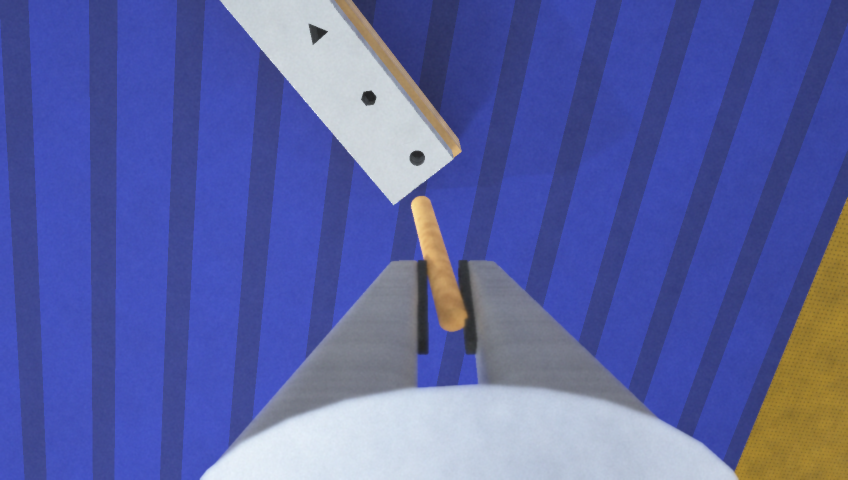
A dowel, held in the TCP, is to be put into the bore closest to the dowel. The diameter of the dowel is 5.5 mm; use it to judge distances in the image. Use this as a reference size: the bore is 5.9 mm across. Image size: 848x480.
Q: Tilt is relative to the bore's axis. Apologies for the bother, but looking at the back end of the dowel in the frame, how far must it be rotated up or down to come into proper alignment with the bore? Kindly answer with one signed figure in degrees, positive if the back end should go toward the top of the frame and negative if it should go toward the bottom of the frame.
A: +7.2°
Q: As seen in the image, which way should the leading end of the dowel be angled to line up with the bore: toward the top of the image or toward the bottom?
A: bottom
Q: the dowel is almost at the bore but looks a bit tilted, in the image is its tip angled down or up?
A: its tip is angled up.
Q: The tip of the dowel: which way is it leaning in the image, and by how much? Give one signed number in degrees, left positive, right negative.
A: 6.5°
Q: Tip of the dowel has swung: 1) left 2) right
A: 1
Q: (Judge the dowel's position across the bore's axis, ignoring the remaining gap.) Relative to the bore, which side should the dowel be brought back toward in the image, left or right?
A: Left
